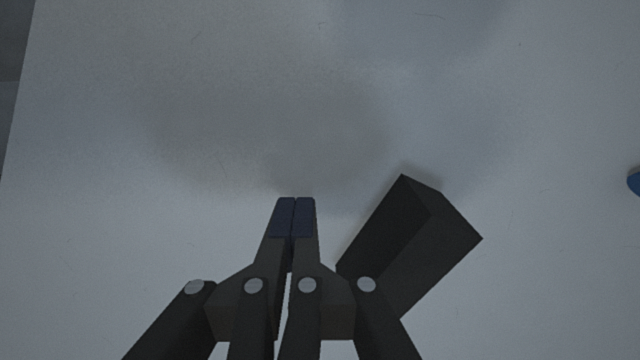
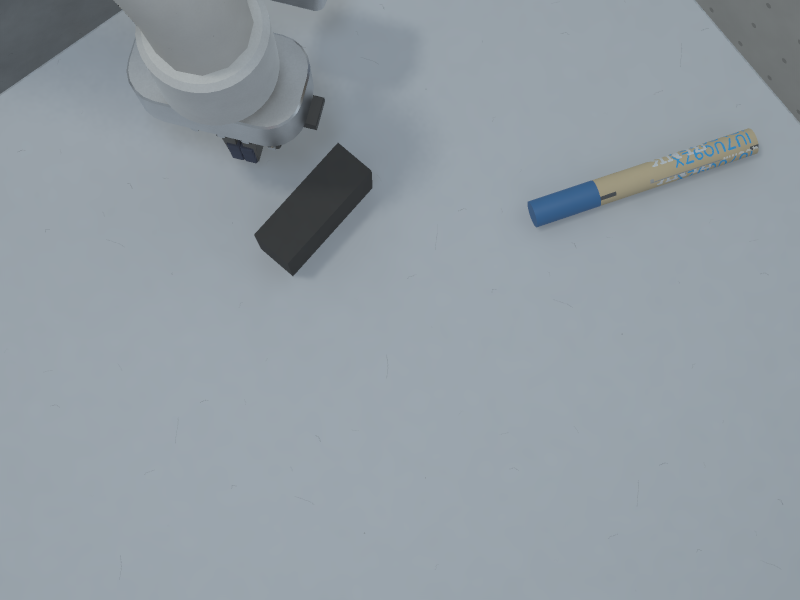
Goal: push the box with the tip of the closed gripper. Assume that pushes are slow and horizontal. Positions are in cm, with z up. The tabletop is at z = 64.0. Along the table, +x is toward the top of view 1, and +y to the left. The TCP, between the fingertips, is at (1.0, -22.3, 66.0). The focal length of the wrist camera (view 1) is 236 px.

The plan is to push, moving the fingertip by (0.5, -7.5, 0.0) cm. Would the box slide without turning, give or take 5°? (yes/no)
no
